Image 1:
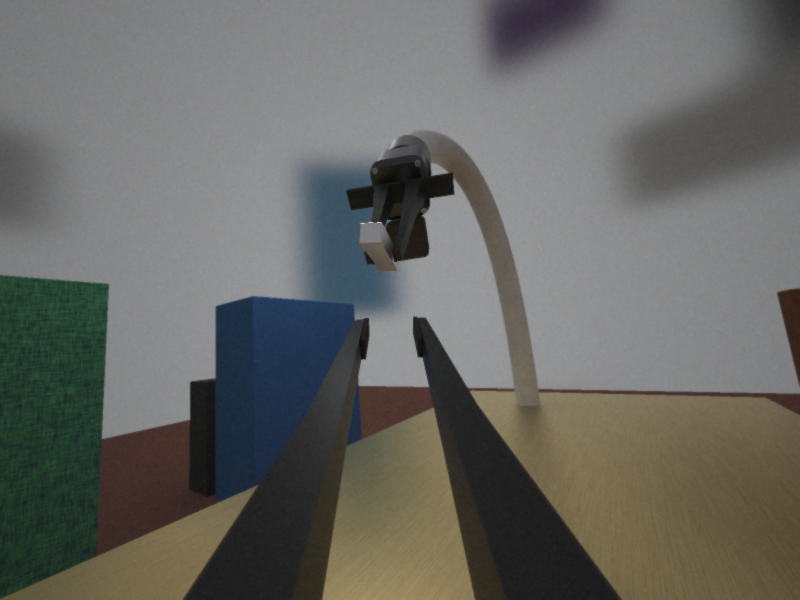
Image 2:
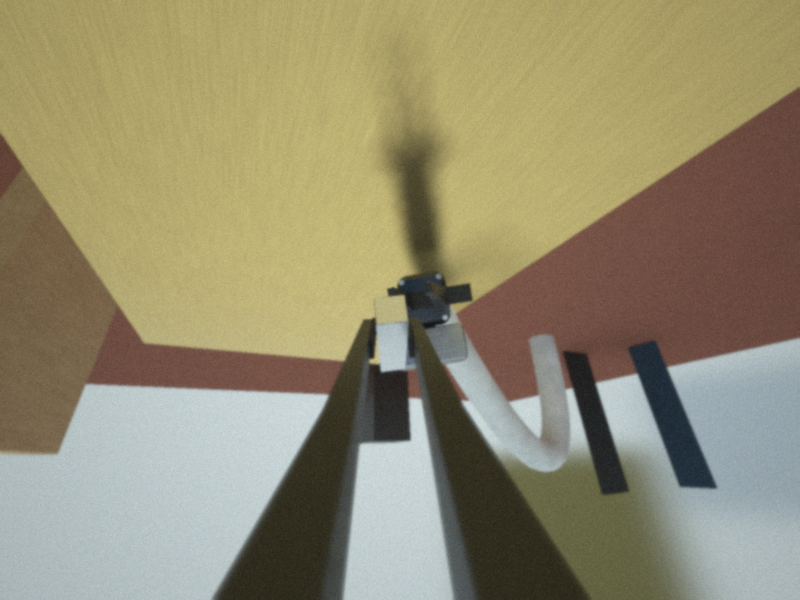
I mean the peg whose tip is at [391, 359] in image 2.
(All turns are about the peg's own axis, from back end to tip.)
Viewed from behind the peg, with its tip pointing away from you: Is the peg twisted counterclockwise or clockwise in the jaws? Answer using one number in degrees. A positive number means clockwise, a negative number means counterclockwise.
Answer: -5
